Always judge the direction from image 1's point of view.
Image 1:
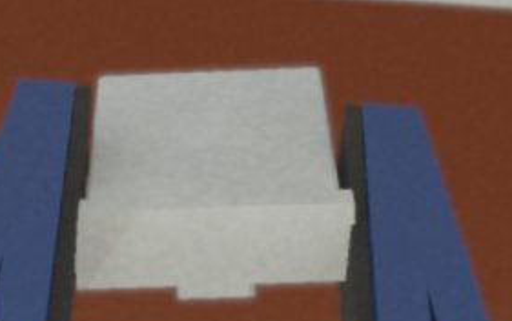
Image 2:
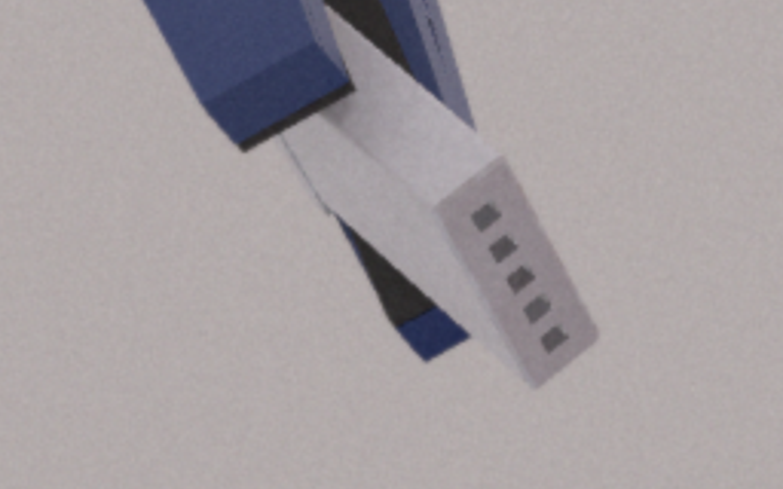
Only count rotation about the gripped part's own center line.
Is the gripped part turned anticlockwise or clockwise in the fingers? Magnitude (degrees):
7° anticlockwise
